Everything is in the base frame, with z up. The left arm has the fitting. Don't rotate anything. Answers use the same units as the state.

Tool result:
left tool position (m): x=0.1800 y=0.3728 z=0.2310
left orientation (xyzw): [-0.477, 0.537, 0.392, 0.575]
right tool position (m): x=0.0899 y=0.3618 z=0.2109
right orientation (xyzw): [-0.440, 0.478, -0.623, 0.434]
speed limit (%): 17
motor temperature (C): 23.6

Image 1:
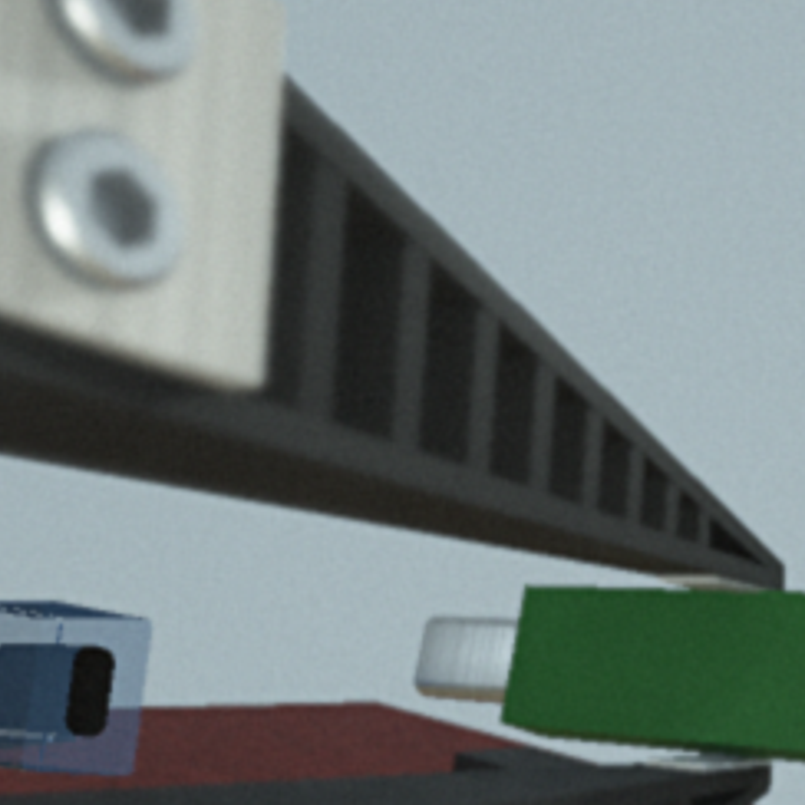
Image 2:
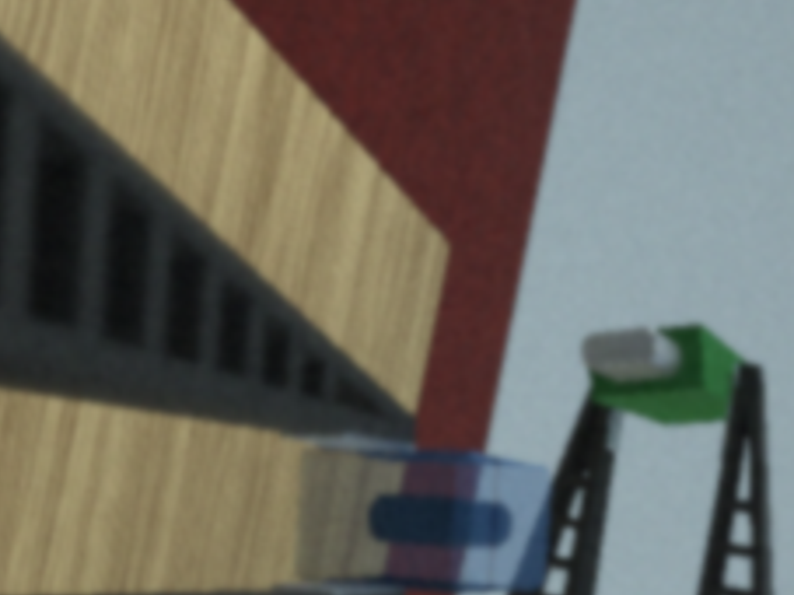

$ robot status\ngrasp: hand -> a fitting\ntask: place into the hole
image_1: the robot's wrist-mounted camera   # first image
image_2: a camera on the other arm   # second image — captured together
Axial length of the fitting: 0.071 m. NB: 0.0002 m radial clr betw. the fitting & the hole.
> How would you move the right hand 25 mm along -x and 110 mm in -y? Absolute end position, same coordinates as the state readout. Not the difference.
x=0.0649 y=0.2518 z=0.2109
